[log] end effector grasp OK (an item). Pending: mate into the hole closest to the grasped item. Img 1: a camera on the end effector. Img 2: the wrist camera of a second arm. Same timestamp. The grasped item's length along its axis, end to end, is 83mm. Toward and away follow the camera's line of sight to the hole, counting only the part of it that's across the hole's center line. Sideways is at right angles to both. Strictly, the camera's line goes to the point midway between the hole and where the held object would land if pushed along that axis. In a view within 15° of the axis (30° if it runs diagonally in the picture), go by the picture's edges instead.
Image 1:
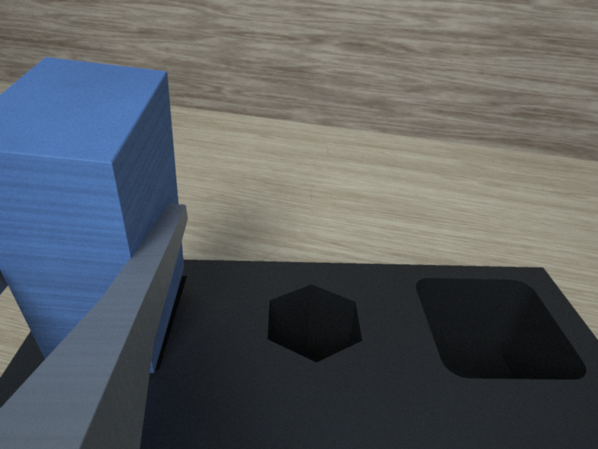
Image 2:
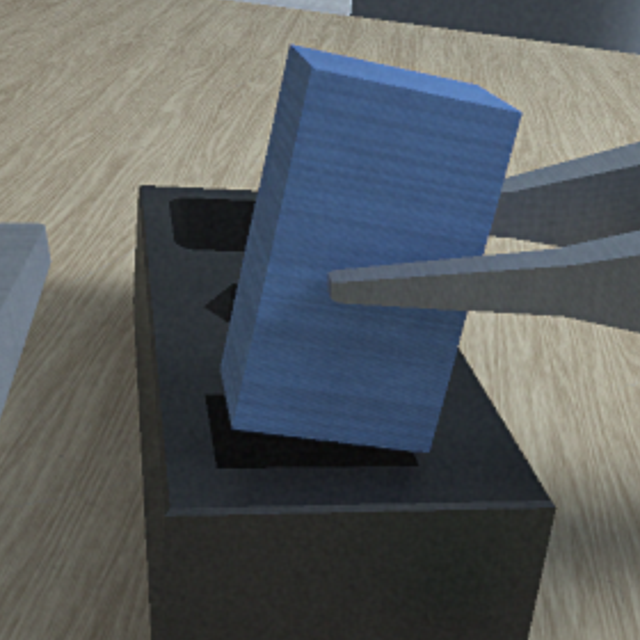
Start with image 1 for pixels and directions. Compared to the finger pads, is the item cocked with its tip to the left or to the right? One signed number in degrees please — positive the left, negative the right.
7
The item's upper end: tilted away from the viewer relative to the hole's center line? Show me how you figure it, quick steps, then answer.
If it were straight, the item would be seen about 47° from end-on
It's seen about 39° from end-on
Its upper end leans 47 - 39 = 8° toward the viewer, so its tip points away from the viewer
=> No
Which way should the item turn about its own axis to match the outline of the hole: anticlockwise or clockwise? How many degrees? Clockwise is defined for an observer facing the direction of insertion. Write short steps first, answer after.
Across its tip, its midline runs from (77, 307) to (170, 315)
Matched to the hole, that would run from (76, 308) to (170, 314)
So it's rolled about 1° clockwise
=> 1° anticlockwise
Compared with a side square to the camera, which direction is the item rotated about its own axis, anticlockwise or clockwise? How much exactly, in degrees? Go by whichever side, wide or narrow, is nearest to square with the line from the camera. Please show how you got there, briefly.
Across its tip, its midline runs from (77, 307) to (170, 315)
Square to the camera, that would run from (73, 325) to (170, 298)
So it's rolled about 27° clockwise
=> 27° clockwise
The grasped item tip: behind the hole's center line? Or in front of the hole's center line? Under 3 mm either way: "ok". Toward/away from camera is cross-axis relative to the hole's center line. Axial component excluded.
ok
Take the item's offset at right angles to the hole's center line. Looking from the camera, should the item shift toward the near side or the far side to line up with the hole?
Far side
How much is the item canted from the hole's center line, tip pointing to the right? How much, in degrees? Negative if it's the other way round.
0
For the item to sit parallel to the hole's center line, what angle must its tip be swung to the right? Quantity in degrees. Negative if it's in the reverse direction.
0
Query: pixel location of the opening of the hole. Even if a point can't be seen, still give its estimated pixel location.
(129, 316)
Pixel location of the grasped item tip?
(124, 311)
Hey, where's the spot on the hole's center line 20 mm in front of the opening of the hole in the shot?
(119, 276)
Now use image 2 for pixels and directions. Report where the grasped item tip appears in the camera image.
(320, 410)
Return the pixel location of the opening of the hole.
(308, 429)
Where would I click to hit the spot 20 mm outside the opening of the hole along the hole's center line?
(316, 356)
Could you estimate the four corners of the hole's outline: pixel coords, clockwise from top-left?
(204, 394), (387, 395), (419, 466), (216, 468)
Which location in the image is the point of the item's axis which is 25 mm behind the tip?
(343, 316)
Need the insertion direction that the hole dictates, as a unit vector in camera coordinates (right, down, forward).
[-0.12, 0.92, 0.38]
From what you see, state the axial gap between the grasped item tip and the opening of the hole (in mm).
5.3
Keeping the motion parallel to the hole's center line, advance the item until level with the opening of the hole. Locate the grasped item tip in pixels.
(318, 429)
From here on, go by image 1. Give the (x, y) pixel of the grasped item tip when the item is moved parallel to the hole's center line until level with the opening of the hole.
(126, 321)
